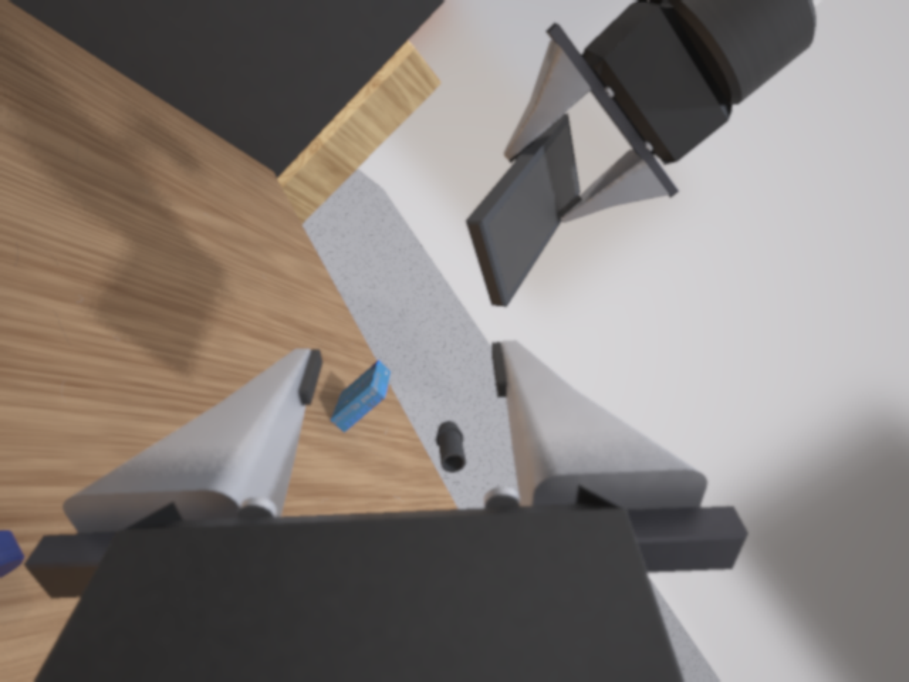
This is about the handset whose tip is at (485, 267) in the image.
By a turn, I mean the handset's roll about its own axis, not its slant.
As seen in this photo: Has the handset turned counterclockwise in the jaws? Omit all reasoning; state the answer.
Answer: no

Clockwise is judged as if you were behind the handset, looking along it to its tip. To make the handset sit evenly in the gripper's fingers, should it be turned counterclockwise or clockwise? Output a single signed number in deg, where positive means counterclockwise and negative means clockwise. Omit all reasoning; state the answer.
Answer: -25

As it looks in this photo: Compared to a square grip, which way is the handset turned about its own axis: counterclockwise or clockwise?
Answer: clockwise

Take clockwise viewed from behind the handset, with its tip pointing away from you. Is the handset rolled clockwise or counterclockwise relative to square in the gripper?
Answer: counterclockwise
